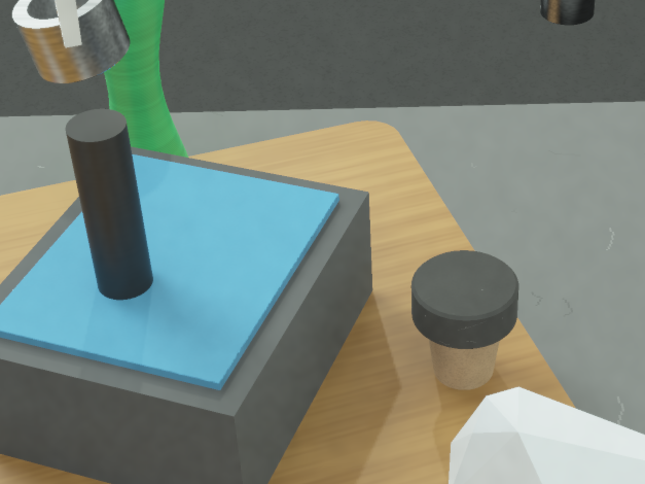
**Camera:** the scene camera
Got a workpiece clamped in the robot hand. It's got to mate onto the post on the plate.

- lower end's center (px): (84, 55)
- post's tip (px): (95, 125)
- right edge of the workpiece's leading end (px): (130, 39)
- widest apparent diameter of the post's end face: 61 px
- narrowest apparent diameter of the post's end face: 32 px
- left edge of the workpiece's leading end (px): (38, 70)
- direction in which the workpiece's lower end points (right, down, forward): [0.21, 0.74, 0.64]
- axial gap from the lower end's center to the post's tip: 22.4 mm
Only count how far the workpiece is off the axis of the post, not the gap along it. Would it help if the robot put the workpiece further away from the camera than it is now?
No
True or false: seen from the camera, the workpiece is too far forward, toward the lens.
False
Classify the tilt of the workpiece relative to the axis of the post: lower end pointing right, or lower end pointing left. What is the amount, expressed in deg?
right, 11°
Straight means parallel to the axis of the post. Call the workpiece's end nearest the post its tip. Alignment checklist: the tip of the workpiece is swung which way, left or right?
right
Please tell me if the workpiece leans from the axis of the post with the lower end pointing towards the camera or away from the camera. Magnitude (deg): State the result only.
0°
